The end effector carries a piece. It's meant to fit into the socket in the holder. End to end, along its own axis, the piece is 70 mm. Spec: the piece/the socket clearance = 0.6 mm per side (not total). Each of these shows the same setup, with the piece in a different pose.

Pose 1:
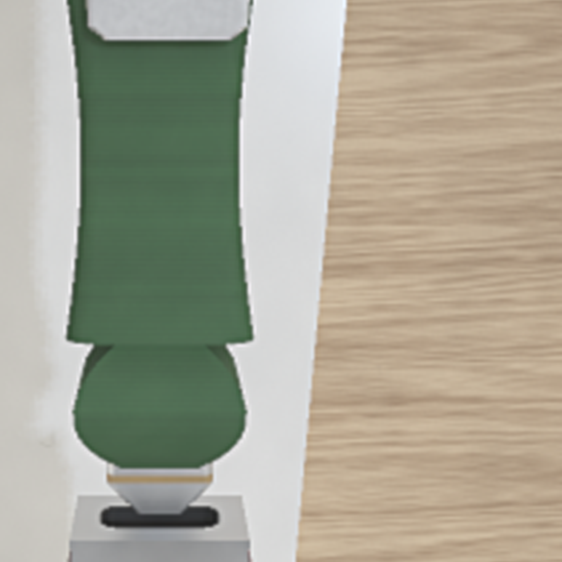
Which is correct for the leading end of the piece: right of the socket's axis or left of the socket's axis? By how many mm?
0 mm
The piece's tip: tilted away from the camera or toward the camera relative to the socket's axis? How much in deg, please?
0°
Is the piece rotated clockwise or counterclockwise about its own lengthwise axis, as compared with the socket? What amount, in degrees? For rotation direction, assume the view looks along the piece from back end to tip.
0°
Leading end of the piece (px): (159, 511)
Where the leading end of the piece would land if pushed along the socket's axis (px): (159, 516)

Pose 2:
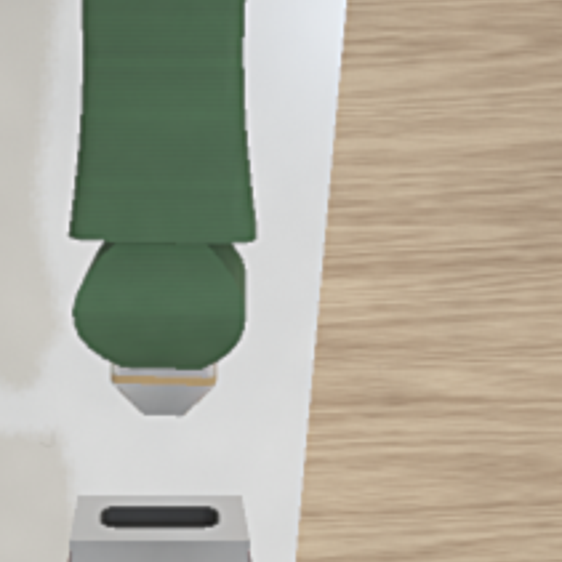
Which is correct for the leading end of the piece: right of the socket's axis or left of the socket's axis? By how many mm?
1 mm right
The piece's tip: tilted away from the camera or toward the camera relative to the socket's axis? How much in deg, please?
5° away
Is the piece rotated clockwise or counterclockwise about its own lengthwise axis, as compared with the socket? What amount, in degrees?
4° clockwise
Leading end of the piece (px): (163, 412)
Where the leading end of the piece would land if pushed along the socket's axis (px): (163, 496)

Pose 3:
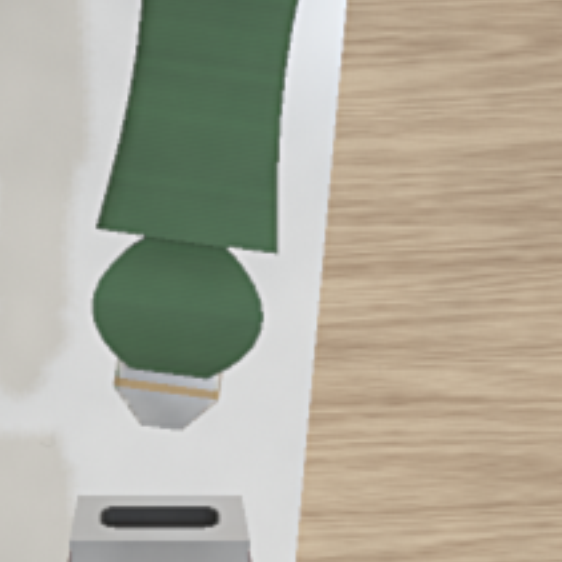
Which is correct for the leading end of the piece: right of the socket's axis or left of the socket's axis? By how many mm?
0 mm
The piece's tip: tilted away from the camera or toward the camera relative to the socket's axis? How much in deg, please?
7° toward
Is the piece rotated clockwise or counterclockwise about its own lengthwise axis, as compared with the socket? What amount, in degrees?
2° clockwise
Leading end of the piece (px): (161, 426)
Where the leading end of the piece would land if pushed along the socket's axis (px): (161, 501)

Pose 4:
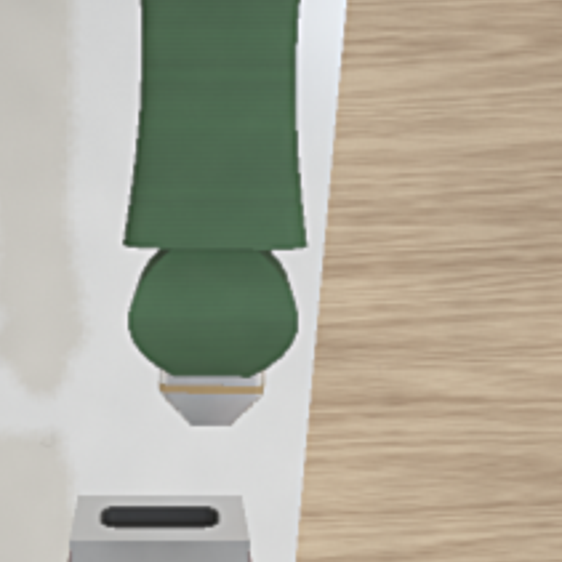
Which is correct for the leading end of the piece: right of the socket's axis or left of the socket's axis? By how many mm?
7 mm right
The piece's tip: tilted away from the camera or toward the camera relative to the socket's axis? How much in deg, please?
0°
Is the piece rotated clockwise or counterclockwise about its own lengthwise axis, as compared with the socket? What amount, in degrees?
3° clockwise
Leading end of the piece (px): (210, 423)
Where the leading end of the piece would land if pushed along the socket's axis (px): (209, 494)

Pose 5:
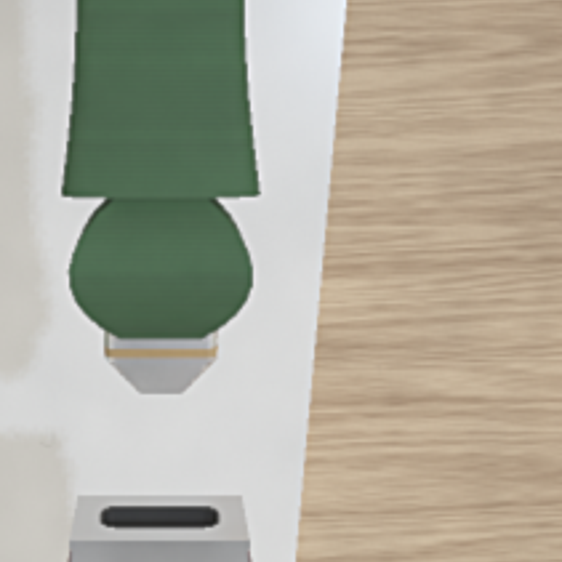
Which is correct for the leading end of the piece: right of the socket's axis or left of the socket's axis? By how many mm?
0 mm
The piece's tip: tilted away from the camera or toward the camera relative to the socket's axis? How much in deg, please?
0°
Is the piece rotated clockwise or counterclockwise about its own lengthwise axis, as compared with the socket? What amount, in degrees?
0°
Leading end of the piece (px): (161, 391)
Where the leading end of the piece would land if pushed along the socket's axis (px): (161, 515)

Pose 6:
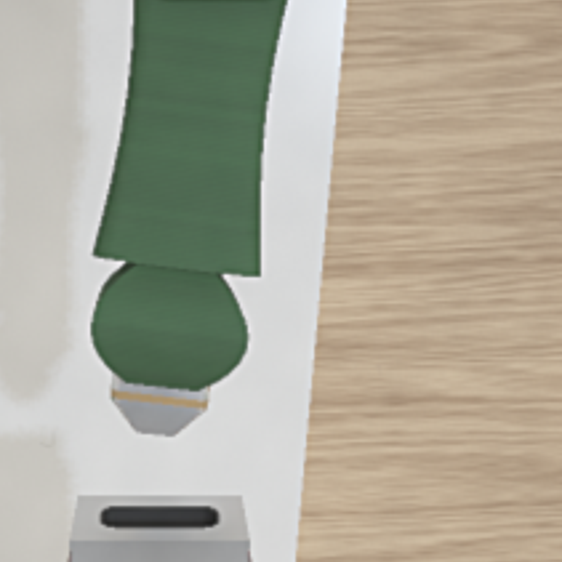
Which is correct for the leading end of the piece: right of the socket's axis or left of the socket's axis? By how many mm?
1 mm left
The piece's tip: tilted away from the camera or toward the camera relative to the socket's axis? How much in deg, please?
3° toward
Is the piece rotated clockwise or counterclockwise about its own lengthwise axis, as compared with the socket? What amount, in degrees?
0°
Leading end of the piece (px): (154, 432)
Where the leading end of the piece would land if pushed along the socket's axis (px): (154, 473)

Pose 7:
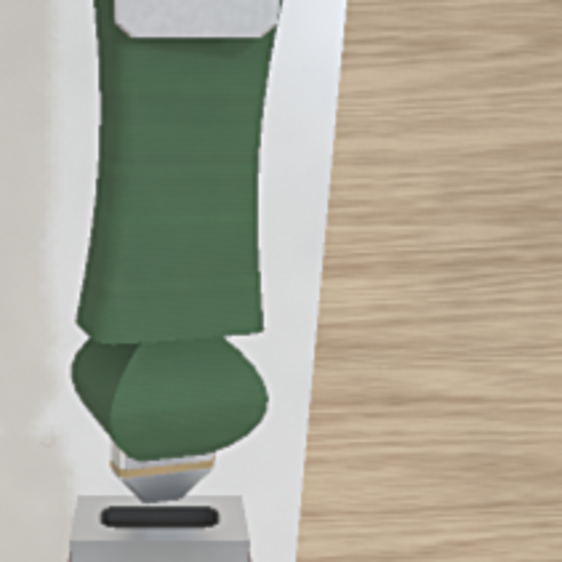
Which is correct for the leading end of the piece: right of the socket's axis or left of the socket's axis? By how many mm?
0 mm
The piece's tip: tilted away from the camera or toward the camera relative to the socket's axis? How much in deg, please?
3° away
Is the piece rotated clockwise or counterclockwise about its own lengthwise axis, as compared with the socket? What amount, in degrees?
21° counterclockwise
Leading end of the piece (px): (160, 498)
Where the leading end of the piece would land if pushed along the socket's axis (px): (160, 506)

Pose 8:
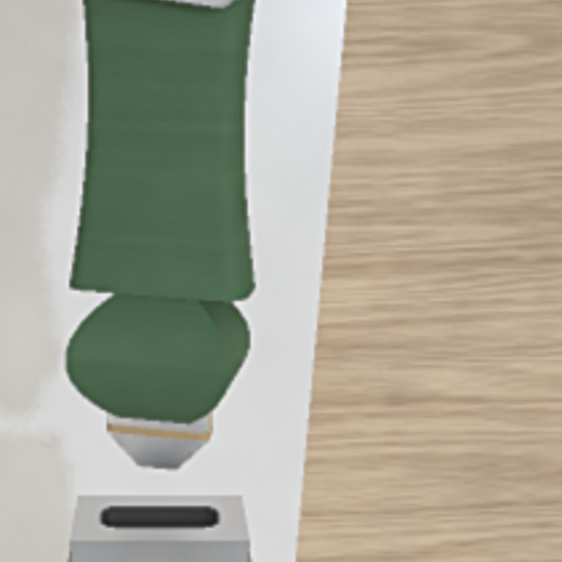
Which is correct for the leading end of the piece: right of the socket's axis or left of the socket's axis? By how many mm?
0 mm
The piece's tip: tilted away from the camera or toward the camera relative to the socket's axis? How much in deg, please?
0°
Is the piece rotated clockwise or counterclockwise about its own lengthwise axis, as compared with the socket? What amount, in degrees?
13° clockwise
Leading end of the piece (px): (158, 465)
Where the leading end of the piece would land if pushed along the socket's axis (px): (158, 500)
